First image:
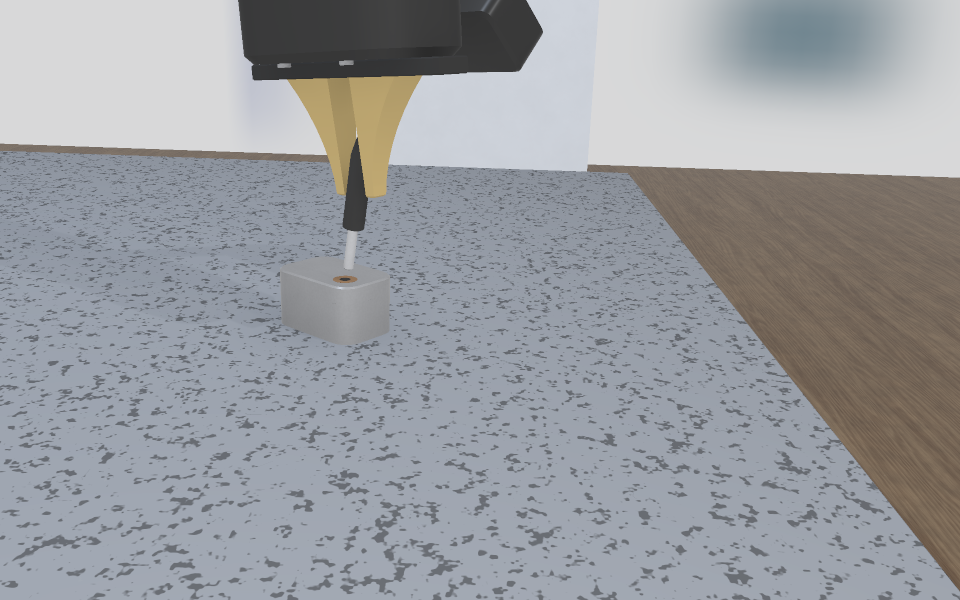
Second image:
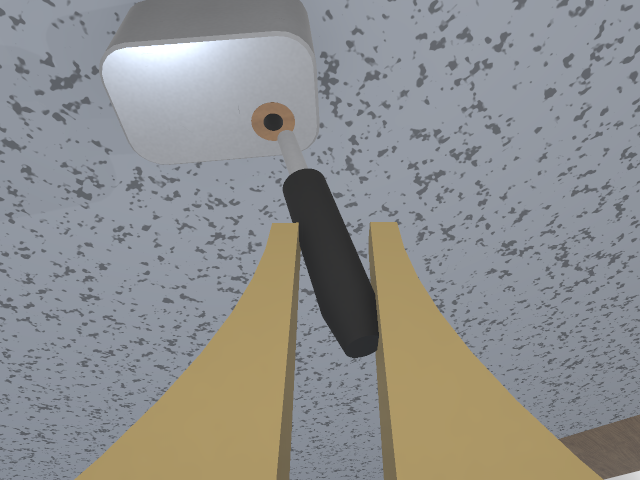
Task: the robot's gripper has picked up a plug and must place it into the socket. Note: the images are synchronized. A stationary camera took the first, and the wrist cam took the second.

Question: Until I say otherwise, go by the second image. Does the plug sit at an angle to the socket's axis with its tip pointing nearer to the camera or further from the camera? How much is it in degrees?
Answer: 1 degree further
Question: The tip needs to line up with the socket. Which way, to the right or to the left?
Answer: left
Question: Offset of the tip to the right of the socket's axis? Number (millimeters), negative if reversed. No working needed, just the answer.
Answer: 2.7
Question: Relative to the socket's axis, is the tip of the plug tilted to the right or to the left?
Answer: left
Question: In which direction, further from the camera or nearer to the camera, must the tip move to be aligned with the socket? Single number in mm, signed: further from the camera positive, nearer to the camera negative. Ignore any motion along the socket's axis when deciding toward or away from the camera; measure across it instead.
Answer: -0.5
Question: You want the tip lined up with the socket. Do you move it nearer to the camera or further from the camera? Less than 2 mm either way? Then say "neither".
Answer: neither
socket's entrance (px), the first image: [345, 279]
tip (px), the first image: [348, 268]
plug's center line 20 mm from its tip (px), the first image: [353, 222]
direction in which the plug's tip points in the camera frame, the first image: [-0.17, 0.90, 0.41]
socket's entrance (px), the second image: [273, 122]
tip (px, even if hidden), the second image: [285, 136]
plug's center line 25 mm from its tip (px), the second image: [313, 210]
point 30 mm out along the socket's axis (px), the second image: [274, 212]
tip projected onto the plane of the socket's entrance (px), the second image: [285, 123]
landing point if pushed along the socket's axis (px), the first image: [348, 281]
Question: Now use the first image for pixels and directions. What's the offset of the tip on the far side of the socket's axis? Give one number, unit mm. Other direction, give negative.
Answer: -2.4
